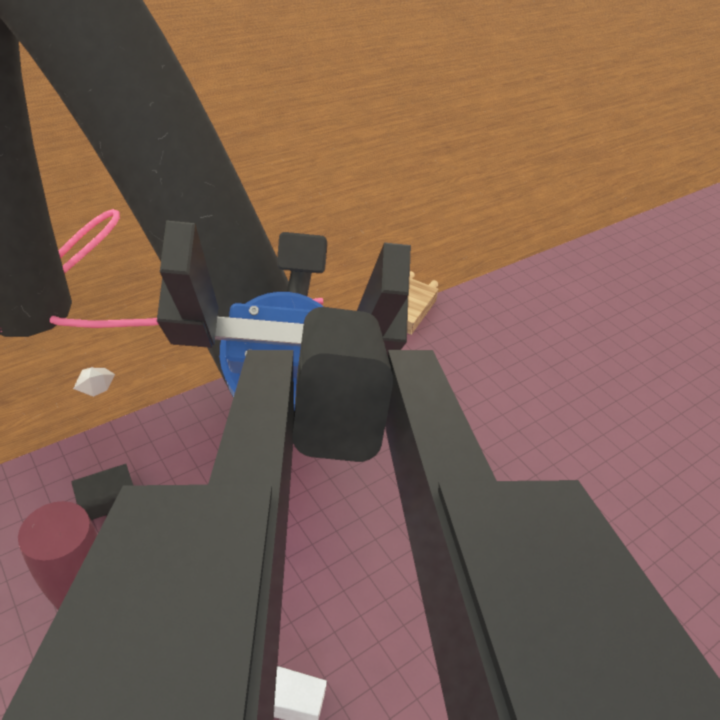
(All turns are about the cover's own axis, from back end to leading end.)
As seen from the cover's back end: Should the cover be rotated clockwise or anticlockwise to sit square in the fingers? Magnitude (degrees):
anticlockwise, 7 degrees

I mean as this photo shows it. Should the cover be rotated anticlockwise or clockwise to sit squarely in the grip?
anticlockwise

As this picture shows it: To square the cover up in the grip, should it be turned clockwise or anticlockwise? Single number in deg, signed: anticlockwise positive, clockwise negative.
+7

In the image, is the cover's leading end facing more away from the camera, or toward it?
away
